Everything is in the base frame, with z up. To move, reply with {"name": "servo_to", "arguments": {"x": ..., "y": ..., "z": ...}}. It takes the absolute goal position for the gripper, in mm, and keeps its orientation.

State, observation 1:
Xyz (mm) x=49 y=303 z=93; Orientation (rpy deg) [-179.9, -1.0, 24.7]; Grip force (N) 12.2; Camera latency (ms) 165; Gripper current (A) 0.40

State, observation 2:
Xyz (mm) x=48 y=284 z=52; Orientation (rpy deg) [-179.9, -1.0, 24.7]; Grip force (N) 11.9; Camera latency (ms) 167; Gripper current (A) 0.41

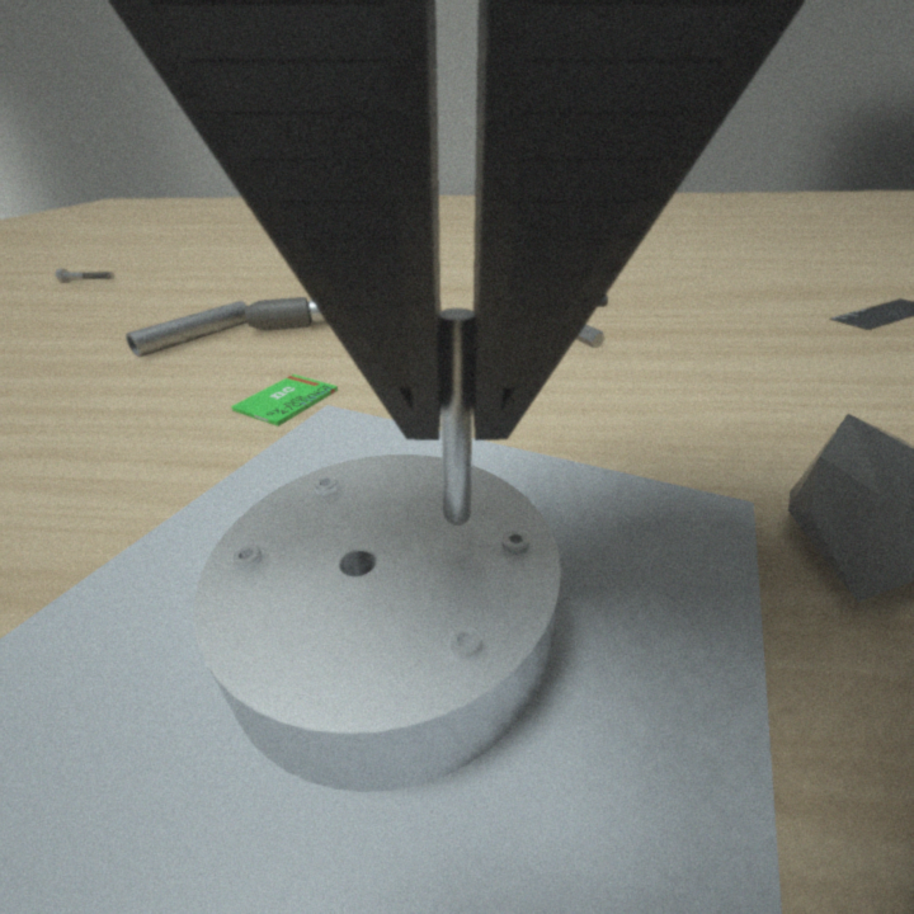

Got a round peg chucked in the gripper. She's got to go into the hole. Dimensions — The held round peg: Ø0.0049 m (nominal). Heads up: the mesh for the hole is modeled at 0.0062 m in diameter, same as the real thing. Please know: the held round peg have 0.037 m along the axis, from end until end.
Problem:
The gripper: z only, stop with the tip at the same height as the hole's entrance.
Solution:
{"name": "servo_to", "arguments": {"x": 48, "y": 284, "z": 46}}
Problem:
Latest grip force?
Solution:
11.9 N
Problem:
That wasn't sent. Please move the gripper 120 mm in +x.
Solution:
{"name": "servo_to", "arguments": {"x": 168, "y": 284, "z": 52}}
